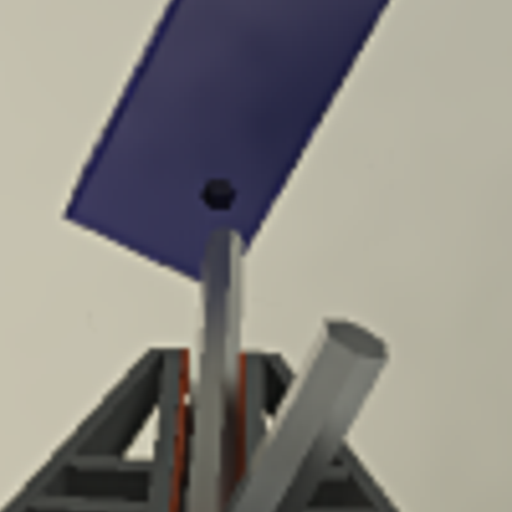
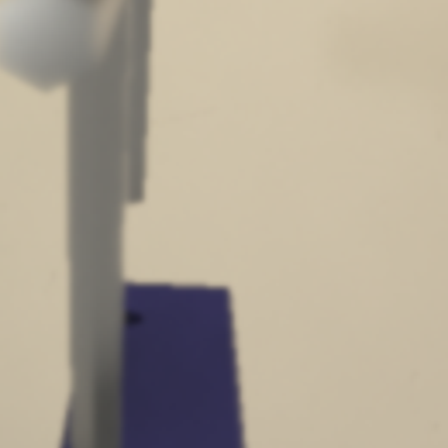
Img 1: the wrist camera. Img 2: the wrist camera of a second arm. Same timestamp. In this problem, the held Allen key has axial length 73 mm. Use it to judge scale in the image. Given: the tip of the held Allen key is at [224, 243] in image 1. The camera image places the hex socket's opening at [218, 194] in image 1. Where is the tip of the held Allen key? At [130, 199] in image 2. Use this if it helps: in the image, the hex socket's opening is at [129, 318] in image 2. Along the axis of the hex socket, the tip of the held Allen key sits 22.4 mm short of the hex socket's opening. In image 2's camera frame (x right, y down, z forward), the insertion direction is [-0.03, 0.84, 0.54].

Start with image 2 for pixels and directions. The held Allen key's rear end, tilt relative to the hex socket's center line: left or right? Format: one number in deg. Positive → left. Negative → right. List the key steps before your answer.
Tip at [130, 199]
20 mm back along its center line: [134, 69]
If it were straight, that would be at [134, 68]
The difference has a component of 0.8 px right
At about 7.21 px/mm, that's 0.8 / 7.21 = 0.1 mm
Its rear end leans asin(0.1 / 20) = 0° that way
Answer: 0
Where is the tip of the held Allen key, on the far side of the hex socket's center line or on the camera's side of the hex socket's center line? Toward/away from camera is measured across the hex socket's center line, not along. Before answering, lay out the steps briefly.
Image 2: tip at [130, 199], hex socket at [129, 318]
Image 1: tip at [224, 243], hex socket at [218, 194]
Let g be the gap along the axis, d the offset away from image 2's camera, and s the offset to the right in image 2
s ≈ -0.2 mm
In image 2 it looks 17.6 mm out along the axis: 0.86 g + 0.51 d = 17.6
In image 1 it looks 5.7 mm out along the axis: 0.37 g + 0.88 d - 0.31 s = 5.7
Solving: g = 22.2 mm, d = -2.9 mm
Answer: camera's side
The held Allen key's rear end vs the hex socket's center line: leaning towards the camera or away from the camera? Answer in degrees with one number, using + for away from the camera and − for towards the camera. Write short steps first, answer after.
If it were straight, the held Allen key would be seen about 67° from end-on
It's seen about 65° from end-on
Its rear end leans 67 - 65 = 2° towards the camera, so its tip points away from the camera
Answer: -2
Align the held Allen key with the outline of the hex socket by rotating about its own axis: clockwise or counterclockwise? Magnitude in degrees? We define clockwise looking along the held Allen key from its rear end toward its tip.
Hard to tell from this view: somewhere between 34° clockwise and 4° counterclockwise. A closer look or another angle would help.
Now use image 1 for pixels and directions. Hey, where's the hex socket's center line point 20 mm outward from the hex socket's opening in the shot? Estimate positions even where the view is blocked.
[212, 256]
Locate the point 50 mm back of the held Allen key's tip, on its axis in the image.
[208, 470]
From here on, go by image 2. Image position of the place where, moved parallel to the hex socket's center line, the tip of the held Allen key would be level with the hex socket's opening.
[127, 328]
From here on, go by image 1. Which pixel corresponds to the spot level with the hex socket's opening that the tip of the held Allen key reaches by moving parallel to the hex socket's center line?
[230, 176]
